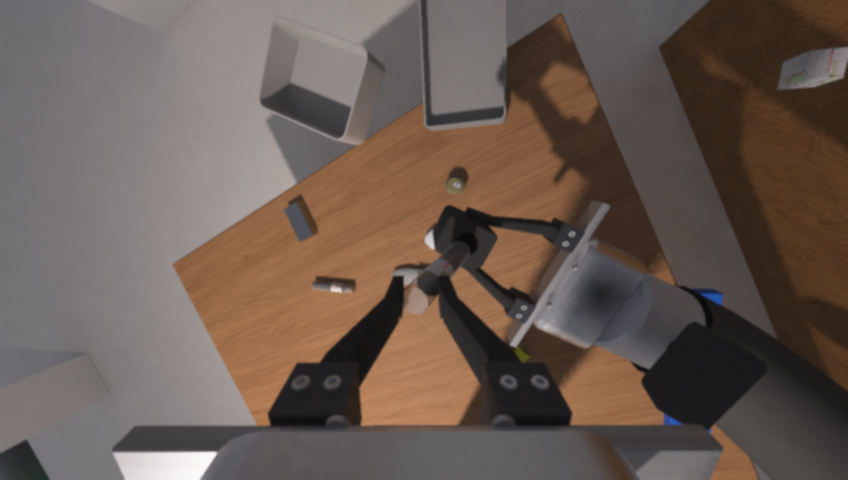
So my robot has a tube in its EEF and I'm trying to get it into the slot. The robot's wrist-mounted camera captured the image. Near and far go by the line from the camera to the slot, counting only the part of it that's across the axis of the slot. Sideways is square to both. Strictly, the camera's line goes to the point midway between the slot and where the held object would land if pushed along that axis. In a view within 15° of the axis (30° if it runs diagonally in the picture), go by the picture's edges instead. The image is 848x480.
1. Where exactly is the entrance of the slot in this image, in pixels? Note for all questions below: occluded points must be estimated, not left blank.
(466, 244)
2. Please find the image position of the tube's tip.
(460, 250)
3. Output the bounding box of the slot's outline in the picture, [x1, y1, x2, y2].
[454, 232, 478, 255]
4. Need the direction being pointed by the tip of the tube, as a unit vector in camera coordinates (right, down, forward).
[0.40, -0.28, 0.87]
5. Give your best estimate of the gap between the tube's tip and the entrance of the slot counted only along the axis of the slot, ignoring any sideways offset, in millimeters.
3 mm
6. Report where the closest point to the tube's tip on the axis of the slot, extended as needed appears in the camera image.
(467, 245)
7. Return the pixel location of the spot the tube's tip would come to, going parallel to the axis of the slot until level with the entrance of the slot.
(459, 249)
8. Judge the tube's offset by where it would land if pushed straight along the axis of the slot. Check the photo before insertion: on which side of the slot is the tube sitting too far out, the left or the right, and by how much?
The left, 6 mm
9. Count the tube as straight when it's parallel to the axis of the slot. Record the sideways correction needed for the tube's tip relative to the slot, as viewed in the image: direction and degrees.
Left, 22°
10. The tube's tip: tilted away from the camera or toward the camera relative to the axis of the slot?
Away
